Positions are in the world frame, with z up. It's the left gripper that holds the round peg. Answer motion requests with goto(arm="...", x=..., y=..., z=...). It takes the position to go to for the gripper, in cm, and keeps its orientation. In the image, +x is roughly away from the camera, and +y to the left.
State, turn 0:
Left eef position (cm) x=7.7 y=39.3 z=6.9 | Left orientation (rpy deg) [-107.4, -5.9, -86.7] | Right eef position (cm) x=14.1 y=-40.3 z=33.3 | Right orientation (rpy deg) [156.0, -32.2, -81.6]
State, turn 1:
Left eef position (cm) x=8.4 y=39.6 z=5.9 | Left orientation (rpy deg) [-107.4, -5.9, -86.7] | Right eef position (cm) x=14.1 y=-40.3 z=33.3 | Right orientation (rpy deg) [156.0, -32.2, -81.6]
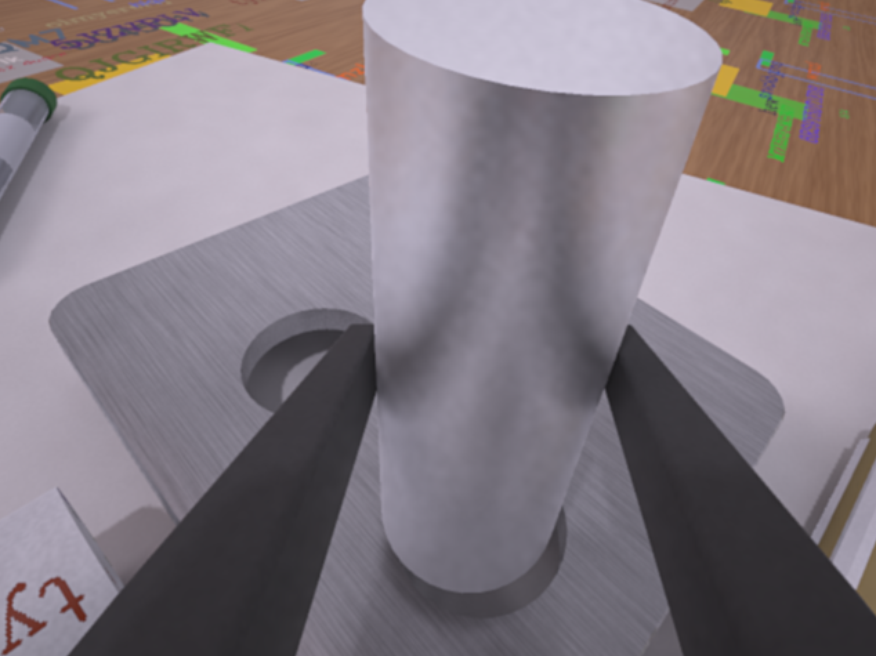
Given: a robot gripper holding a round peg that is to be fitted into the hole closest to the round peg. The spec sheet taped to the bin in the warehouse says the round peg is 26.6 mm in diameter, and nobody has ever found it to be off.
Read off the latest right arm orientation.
[156.0, -32.2, -81.6]
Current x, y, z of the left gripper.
x=8.4 y=39.6 z=5.9
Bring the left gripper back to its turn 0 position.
goto(arm="left", x=7.7, y=39.3, z=6.9)
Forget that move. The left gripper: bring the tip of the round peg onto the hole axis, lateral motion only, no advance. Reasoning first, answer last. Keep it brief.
Now at x=8.4 y=39.6 z=5.9
Move by x=0.0 y=-0.2 z=0.0
x: 8.4 + 0.0 = 8.4
y: 39.6 - 0.2 = 39.4
z: 5.9 + 0.0 = 5.9
Answer: goto(arm="left", x=8.4, y=39.4, z=5.9)
